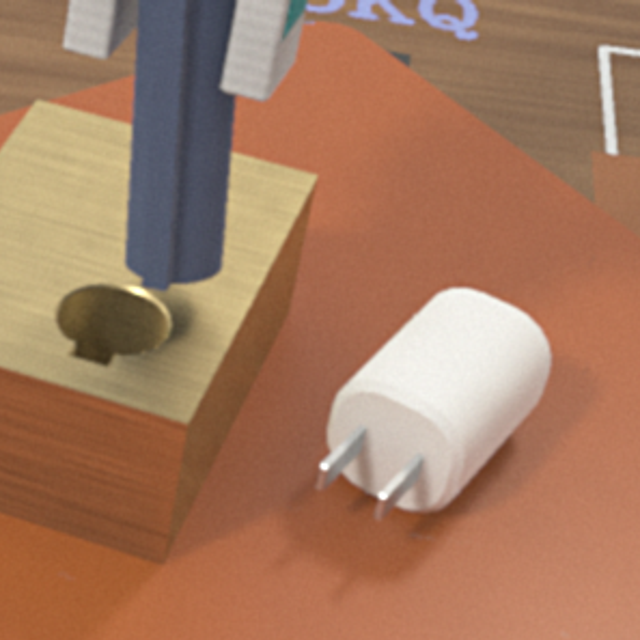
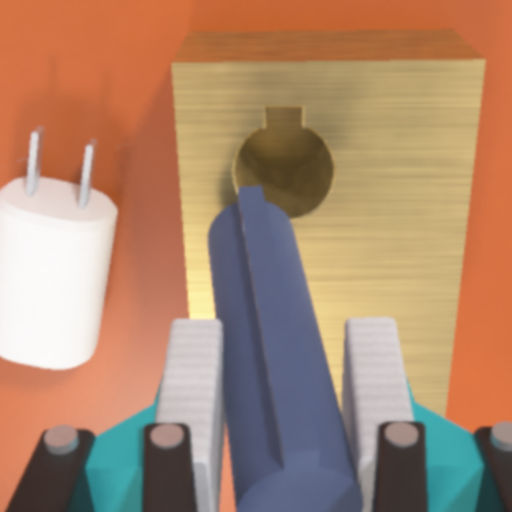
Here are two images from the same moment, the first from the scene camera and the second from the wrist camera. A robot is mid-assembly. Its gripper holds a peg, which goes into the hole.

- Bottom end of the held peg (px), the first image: (173, 262)
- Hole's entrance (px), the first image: (112, 319)
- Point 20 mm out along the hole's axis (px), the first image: (124, 233)
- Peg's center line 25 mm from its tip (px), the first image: (181, 139)
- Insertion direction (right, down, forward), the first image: [-0.05, 0.72, 0.69]
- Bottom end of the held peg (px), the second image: (250, 239)
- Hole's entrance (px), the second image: (284, 173)
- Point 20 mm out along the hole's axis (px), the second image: (284, 205)
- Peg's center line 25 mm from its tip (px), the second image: (263, 307)
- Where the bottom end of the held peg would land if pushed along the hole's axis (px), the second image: (251, 225)
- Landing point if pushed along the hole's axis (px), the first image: (168, 295)
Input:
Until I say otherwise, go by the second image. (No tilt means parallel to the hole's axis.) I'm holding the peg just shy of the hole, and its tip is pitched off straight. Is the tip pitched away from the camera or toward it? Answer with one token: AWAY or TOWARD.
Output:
TOWARD
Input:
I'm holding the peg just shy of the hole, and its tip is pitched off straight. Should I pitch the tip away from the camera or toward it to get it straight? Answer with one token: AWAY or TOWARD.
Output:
AWAY
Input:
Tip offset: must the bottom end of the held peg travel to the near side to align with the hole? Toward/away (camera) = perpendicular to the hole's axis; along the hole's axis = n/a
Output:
Yes
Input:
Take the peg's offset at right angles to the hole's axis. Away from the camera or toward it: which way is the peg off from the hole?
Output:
away
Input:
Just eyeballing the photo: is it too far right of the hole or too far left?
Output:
It's too far left.
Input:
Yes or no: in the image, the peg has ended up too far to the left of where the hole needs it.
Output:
Yes
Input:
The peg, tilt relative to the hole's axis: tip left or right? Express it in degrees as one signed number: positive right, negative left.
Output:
-7
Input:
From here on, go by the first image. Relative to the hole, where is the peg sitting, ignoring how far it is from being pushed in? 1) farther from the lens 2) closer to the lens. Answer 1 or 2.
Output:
1
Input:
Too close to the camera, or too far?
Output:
Too far.
